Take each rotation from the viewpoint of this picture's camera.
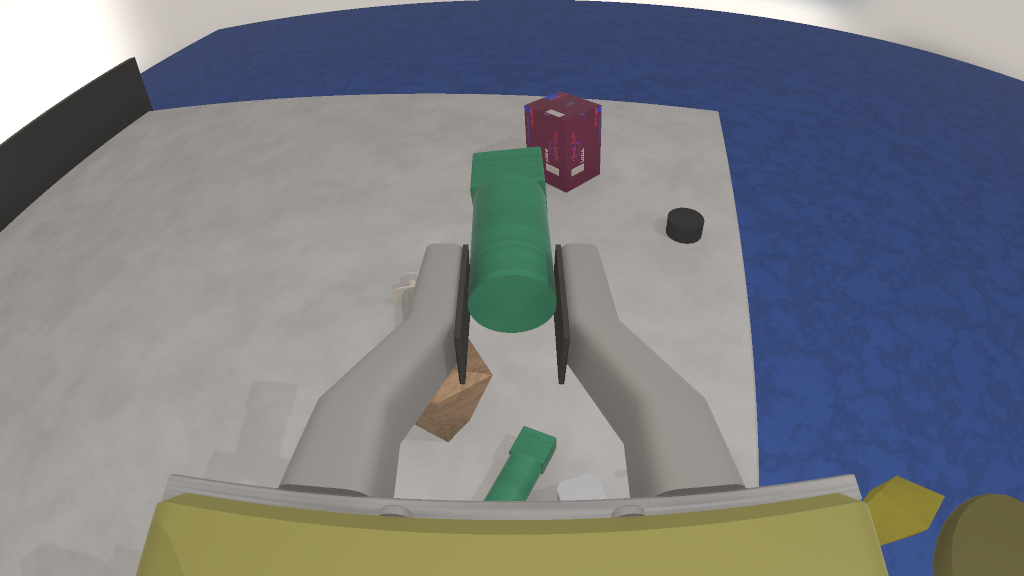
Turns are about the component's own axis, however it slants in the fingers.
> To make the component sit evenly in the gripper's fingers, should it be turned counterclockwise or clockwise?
clockwise

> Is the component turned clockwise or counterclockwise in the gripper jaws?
counterclockwise

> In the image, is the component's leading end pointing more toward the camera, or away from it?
away
